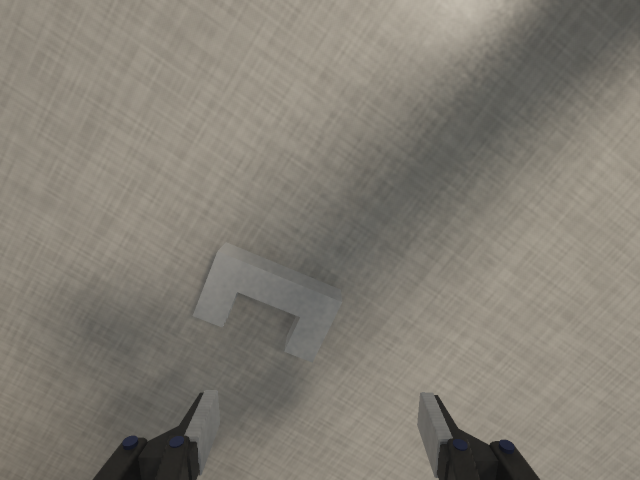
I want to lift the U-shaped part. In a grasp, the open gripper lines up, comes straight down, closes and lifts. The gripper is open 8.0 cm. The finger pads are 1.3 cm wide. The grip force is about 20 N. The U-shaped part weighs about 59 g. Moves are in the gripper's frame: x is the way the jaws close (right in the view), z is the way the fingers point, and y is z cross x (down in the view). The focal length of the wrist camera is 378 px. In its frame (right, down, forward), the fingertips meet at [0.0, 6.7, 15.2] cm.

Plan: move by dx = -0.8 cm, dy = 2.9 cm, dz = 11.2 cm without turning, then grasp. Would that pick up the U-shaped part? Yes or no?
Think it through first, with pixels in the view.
Open fingertips: [252, 332] and [364, 333]
Their height above the table: 1.0 cm
Way in: clear.
The fingers overlap it by 1.2 cm from their tips.
Width at the pads: 2.8 cm
Once gripped, the pads press on it head-on.
Weight: about 59 g
Center of mass: [271, 296], 3.7 cm horizontally from the middle of where it's gripped
The pads can hold that.
Answer: Yes

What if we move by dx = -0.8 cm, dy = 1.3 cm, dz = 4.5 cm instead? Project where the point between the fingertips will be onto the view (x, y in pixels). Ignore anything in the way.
[304, 369]
